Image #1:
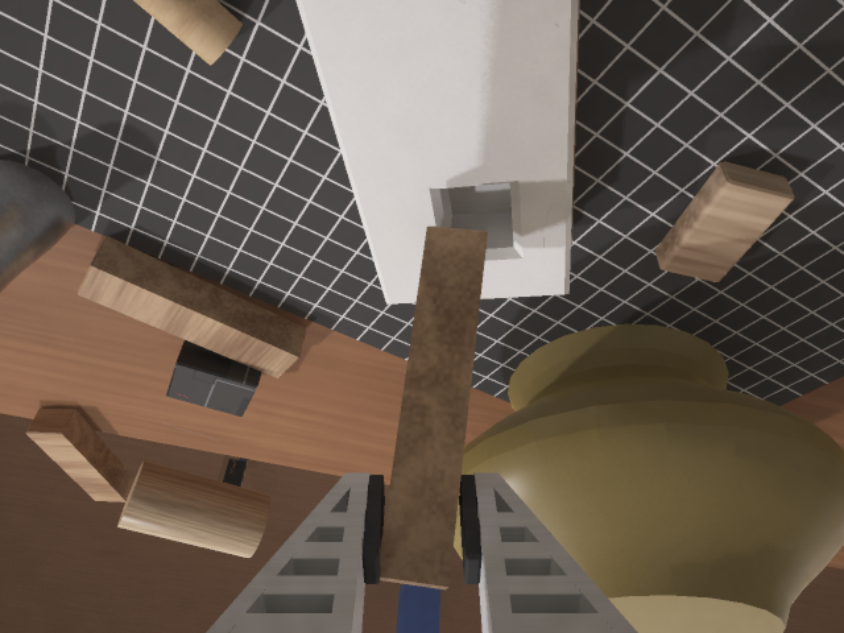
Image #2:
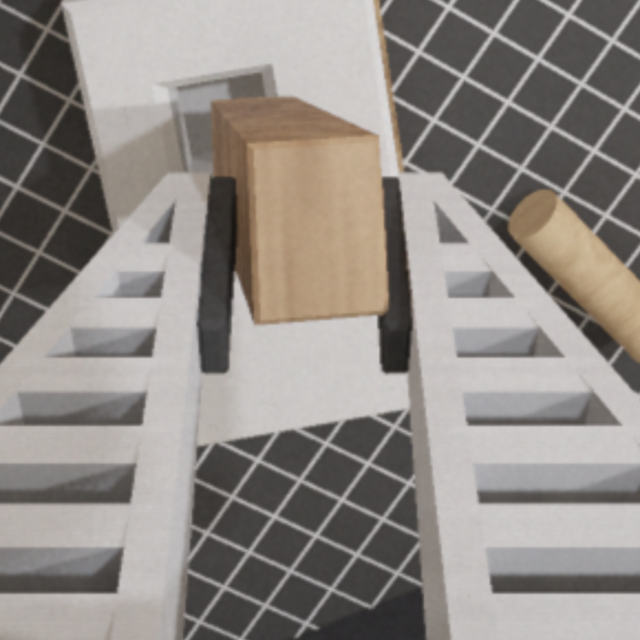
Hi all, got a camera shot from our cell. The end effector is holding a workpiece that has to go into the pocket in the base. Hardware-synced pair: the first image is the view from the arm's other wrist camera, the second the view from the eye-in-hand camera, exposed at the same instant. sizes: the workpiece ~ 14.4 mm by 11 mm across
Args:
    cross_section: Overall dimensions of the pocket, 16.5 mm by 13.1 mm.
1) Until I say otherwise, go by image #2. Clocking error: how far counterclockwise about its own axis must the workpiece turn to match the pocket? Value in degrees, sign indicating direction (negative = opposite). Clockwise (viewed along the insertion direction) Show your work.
Across its tip, its midline runs from (216, 154) to (291, 150)
Matched to the pocket, that would run from (216, 160) to (290, 144)
So it's rolled about 8° clockwise
=> 8
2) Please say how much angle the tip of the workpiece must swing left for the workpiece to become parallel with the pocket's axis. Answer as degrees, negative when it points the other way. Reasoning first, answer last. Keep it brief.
Tip at (253, 152)
50 mm back along its center line: (302, 210)
If it were straight, that would be at (265, 412)
The difference has a component of 40.2 px right
At about 11.05 px/mm, that's 40.2 / 11.05 = 3.6 mm
Its rear end leans asin(3.6 / 50) = 4° that way, so its tip points left
=> -4
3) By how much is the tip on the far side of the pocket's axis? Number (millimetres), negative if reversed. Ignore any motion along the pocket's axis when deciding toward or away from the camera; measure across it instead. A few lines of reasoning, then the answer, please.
Image #2: tip at (253, 152), pocket at (224, 139)
Image #1: tip at (457, 244), pocket at (478, 225)
Let g be the gap along the axis, d the offset away from image #2's camera, and s the offset to the right in image #2
s ≈ 3.9 mm
In image #2 it looks 1.7 mm out along the axis: 0.45 g + 0.89 d - 0.02 s = 1.7
In image #1 it looks 3.7 mm out along the axis: 0.67 g - 0.74 d - 0.04 s = 3.7
Solving: g = 5.1 mm, d = -0.6 mm
=> -0.6
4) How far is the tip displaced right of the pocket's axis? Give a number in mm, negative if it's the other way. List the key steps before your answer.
Tip at (253, 152), pocket at (224, 139)
Gap along the axis ≈ 5.1 mm
Pushed straight in, it lands at (253, 134)
Its miss has a component of 28.7 px right
Scale that way ≈ 7.28 px/mm
Offset = 28.7 / 7.28 = 3.9 mm
=> 3.9
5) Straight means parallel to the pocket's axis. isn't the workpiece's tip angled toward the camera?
no
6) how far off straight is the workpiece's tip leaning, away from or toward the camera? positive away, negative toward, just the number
+21°
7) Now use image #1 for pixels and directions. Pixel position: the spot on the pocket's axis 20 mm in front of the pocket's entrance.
(477, 301)
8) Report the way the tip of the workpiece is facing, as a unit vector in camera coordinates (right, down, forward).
[0.13, -0.94, 0.31]
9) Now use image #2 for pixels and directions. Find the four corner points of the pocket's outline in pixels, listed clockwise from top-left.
(166, 93), (261, 77), (281, 184), (188, 200)
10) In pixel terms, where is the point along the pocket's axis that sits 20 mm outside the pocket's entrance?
(223, 216)
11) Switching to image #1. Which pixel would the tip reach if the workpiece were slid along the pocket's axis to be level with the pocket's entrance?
(458, 226)
